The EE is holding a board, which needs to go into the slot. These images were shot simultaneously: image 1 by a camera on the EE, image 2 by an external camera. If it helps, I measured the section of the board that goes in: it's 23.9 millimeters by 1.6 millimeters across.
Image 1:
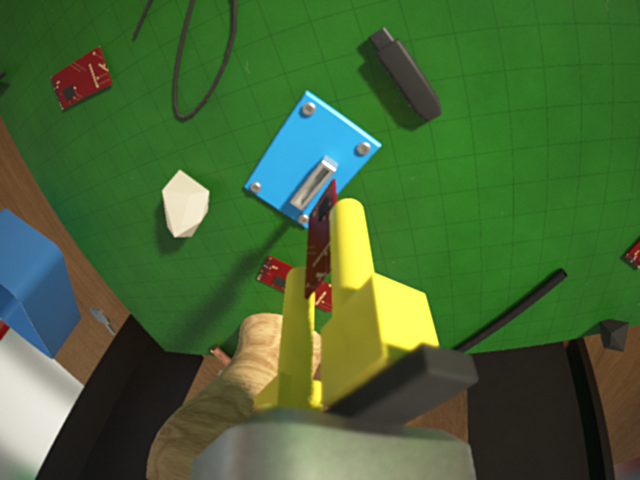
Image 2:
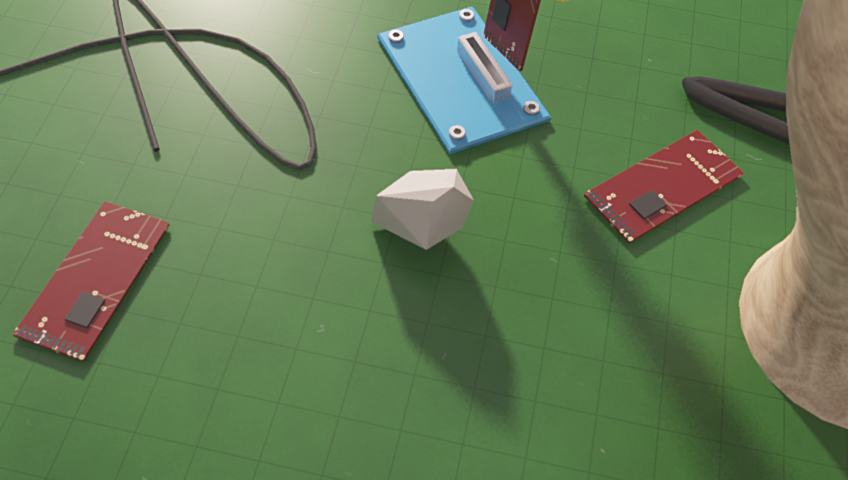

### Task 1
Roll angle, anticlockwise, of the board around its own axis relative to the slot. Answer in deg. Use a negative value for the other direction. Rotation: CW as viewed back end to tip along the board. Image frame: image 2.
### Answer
5

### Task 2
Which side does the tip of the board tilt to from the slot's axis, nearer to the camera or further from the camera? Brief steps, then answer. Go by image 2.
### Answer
Tip at [502, 53]
20 mm back along its center line: [513, 6]
If it were straight, that would be at [508, 12]
The difference has a component of 7.2 px further from the camera
At about 1.93 px/mm, that's 7.2 / 1.93 = 3.7 mm
Its back end leans asin(3.7 / 20) = 11° that way, so its tip points nearer to the camera
Answer: nearer

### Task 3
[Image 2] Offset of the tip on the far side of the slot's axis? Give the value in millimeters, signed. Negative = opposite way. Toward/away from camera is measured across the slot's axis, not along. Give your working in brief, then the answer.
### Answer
Image 2: tip at [502, 53], slot at [485, 60]
Image 1: tip at [321, 197], slot at [311, 187]
Let g be the gap along the axis, d the offset away from image 2's camera, and s the offset to the right in image 2
s ≈ 5.9 mm
In image 2 it looks 3.2 mm out along the axis: 0.71 g + 0.7 d - 0.01 s = 3.2
In image 1 it looks 2.5 mm out along the axis: 0.54 g - 0.58 d + 0.61 s = 2.5
Solving: g = 1.4 mm, d = 3.2 mm
Answer: 3.2

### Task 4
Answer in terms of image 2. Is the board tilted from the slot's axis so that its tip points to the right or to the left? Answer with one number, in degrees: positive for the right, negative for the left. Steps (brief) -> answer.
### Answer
Tip at [502, 53]
20 mm back along its center line: [513, 6]
If it were straight, that would be at [508, 12]
The difference has a component of 3.9 px to the right
At about 2.84 px/mm, that's 3.9 / 2.84 = 1.4 mm
Its back end leans asin(1.4 / 20) = 4° that way, so its tip points to the left
Answer: -4
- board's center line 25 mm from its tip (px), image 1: [321, 229]
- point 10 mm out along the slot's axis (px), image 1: [306, 198]
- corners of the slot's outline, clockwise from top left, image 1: [323, 166], [329, 171], [300, 206], [295, 202]
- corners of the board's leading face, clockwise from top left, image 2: [482, 36], [486, 35], [522, 71], [519, 72]
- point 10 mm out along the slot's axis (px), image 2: [487, 40]
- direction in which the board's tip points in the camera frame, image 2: [-0.14, 0.69, 0.71]
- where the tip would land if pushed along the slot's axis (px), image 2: [501, 56]
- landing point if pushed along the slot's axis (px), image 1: [322, 196]

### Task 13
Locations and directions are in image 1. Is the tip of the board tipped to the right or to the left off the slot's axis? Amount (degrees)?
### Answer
11° left

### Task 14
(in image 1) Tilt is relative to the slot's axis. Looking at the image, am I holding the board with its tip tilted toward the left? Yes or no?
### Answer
Yes

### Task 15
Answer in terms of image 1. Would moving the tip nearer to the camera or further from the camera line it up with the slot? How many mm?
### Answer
2.2 mm nearer

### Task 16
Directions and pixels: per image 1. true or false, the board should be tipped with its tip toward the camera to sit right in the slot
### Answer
true
